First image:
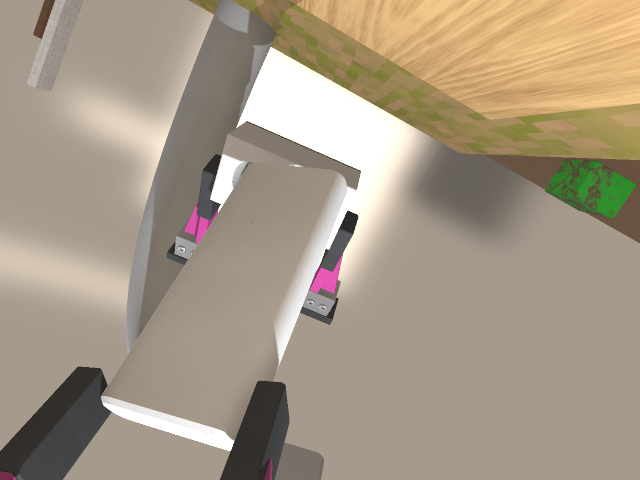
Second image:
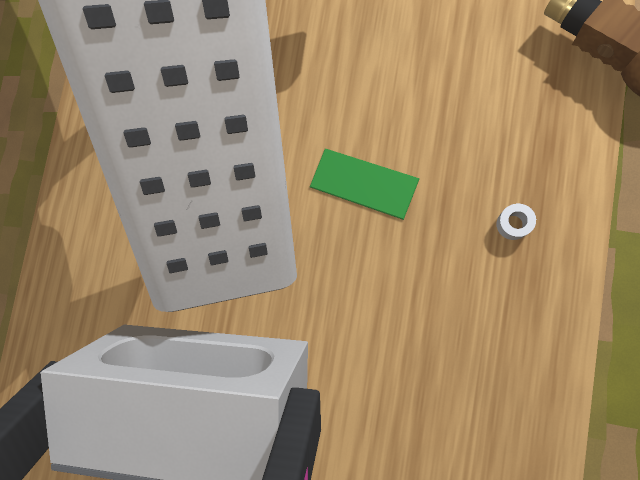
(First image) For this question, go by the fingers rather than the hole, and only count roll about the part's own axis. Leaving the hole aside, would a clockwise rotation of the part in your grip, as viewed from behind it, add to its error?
No
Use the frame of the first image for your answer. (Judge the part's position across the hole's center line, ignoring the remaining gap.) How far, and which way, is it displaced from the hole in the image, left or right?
11.4 mm right
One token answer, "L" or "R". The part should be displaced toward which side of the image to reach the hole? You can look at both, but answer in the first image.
L
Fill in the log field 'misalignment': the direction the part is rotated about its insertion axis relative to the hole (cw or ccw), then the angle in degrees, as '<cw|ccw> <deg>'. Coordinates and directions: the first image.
ccw 24
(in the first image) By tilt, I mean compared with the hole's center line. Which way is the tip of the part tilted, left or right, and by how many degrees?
Right, 9 degrees
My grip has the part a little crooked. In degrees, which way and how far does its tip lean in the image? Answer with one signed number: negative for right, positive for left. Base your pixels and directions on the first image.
-9°
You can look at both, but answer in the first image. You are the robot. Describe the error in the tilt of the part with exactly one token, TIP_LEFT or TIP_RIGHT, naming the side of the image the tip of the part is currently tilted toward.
TIP_RIGHT
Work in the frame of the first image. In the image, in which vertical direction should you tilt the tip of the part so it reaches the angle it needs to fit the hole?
Down
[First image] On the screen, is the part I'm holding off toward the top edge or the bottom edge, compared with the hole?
top
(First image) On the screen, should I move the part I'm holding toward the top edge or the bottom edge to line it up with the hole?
bottom
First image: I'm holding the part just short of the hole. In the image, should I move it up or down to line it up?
down
